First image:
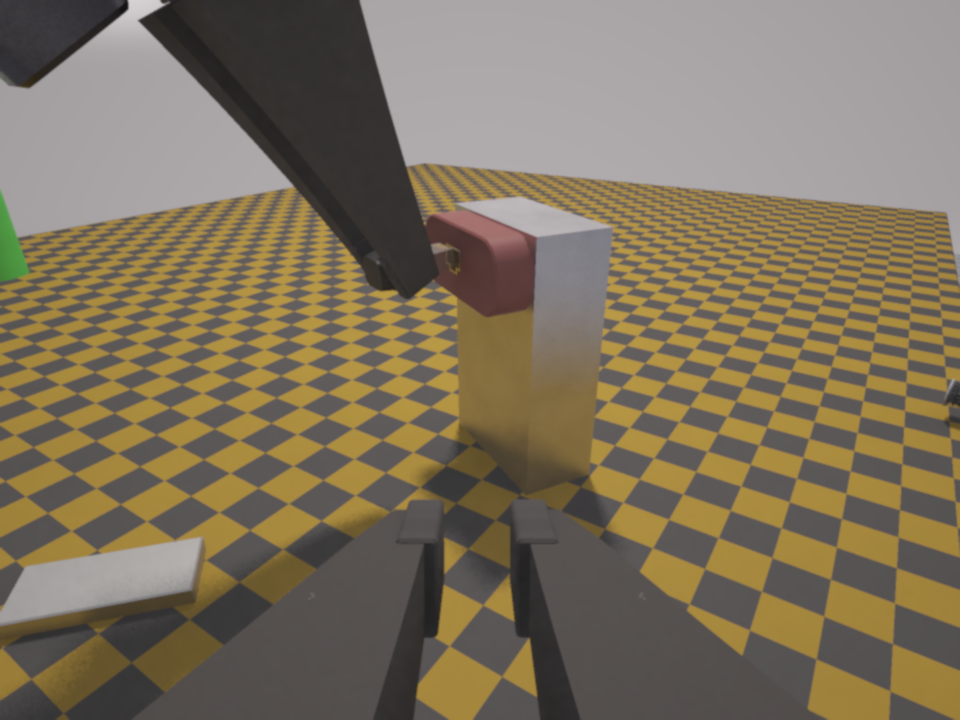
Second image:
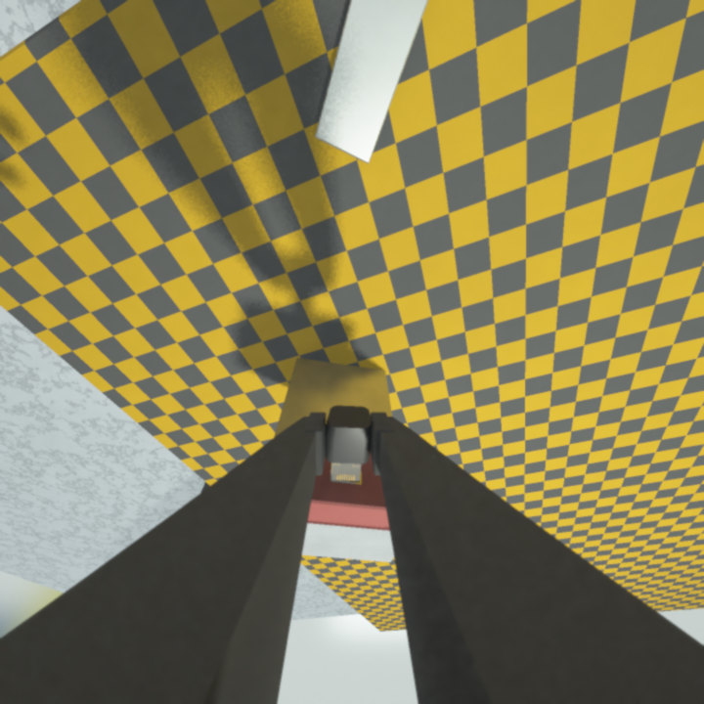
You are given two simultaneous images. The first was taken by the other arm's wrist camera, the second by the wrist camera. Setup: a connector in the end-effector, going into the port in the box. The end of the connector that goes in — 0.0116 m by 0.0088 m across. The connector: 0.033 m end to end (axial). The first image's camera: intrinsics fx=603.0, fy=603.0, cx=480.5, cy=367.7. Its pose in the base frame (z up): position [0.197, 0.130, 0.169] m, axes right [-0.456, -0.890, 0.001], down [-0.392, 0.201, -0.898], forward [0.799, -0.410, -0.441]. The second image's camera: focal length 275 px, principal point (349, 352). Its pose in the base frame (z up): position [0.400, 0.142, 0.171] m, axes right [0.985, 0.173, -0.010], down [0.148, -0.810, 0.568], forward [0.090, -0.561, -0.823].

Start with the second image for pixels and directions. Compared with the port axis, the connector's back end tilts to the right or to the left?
left
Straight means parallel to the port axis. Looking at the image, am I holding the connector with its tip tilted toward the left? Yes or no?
No
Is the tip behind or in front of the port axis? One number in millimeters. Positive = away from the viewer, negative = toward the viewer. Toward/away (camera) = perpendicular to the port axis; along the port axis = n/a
-2
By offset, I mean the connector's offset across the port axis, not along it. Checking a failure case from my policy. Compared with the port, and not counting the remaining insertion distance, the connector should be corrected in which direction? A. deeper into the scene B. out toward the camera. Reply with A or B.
A
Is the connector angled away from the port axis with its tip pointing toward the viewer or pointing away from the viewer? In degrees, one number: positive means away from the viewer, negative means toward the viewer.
-3
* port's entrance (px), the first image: (453, 257)
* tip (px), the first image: (446, 253)
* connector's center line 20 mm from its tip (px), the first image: (403, 265)
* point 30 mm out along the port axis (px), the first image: (383, 266)
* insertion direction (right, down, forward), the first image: [0.89, -0.20, 0.41]
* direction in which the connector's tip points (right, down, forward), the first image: [0.82, -0.32, 0.47]
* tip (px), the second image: (345, 474)
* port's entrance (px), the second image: (346, 473)
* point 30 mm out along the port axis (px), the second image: (358, 429)
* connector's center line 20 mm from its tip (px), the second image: (348, 441)
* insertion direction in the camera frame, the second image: [-0.17, 0.81, 0.56]
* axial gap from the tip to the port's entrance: 3 mm
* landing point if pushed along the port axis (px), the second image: (344, 477)
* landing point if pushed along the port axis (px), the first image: (453, 252)
